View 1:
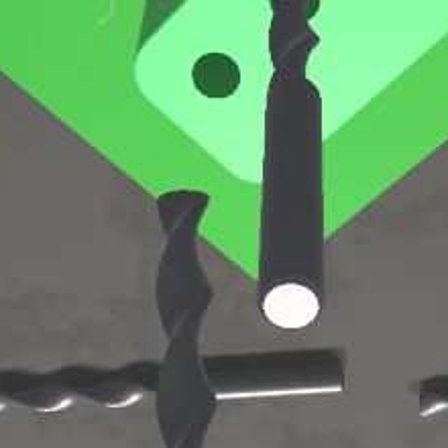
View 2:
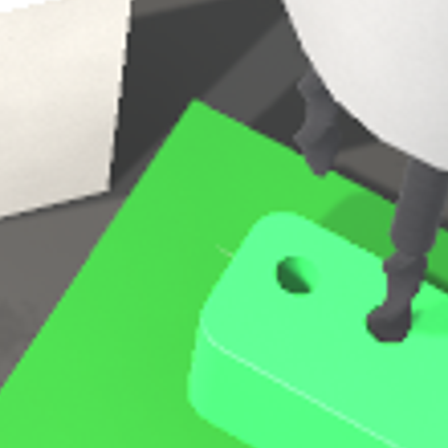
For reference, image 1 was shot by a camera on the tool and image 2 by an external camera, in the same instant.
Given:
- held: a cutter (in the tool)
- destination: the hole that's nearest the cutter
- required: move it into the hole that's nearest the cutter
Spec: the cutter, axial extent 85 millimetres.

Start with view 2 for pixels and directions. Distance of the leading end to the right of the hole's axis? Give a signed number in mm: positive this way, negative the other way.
-1.2

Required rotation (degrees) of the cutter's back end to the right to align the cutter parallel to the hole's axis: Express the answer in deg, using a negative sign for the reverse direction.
4

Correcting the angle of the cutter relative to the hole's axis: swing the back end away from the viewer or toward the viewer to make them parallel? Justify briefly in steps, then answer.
Leading end at [315, 158]
20 mm back along its center line: [319, 95]
If it were straight, that would be at [331, 83]
The difference has a component of 13.7 px toward the viewer
At about 5.87 px/mm, that's 13.7 / 5.87 = 2.3 mm
Its back end leans asin(2.3 / 20) = 7° that way, so its leading end points away from the viewer
=> Away

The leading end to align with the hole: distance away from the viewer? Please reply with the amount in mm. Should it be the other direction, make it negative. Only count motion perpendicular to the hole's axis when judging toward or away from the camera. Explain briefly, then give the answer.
View 2: leading end at [315, 158], hole at [297, 275]
View 1: leading end at [183, 199], hole at [216, 76]
Let g be the gap along the axis, d the offset away from view 2's camera, and s the offset to the right in view 2
s ≈ -1.2 mm
In view 2 it looks 17.1 mm out along the axis: 0.51 g + 0.86 d = 17.1
In view 1 it looks 14.3 mm out along the axis: 0.47 g - 0.32 d - 0.82 s = 14.3
Solving: g = 29.8 mm, d = 2.2 mm
=> -2.2
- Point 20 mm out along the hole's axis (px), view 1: [208, 155]
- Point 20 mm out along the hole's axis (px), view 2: [312, 208]
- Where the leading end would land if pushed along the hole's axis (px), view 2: [292, 261]
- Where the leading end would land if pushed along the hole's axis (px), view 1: [198, 75]
